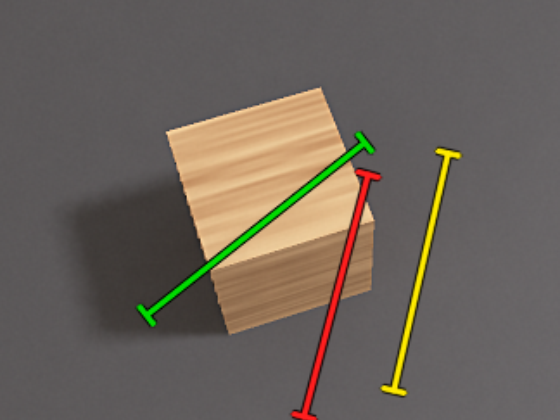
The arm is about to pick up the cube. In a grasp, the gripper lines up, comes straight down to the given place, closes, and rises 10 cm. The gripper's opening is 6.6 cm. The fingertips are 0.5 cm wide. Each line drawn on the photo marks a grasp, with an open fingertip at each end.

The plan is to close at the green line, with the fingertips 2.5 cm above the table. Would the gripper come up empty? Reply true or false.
false
